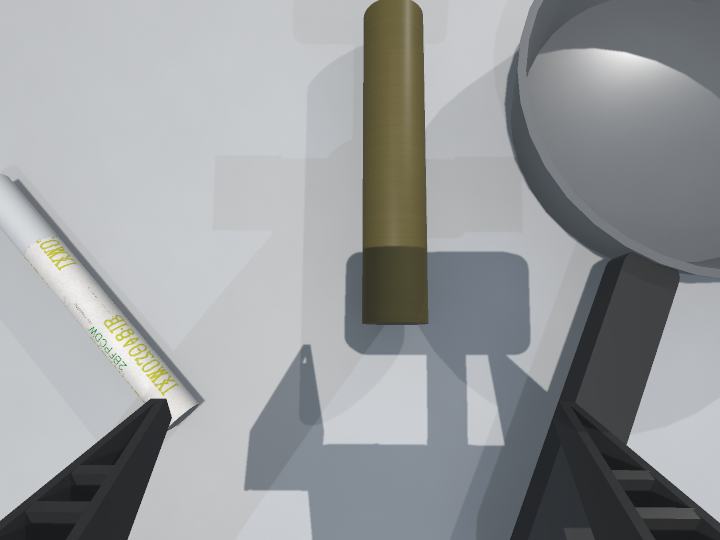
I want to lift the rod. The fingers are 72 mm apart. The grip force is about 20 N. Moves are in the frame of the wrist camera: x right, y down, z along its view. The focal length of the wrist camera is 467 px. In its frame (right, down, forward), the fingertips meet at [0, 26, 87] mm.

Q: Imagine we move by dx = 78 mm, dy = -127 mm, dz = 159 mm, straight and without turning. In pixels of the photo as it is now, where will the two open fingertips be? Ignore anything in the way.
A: [440, 78] and [577, 79]

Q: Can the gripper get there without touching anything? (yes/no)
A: no

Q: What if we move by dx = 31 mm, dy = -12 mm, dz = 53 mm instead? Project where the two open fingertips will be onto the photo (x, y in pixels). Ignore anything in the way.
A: [343, 314] and [583, 316]

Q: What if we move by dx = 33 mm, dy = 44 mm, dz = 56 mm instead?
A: [350, 495] and [585, 498]
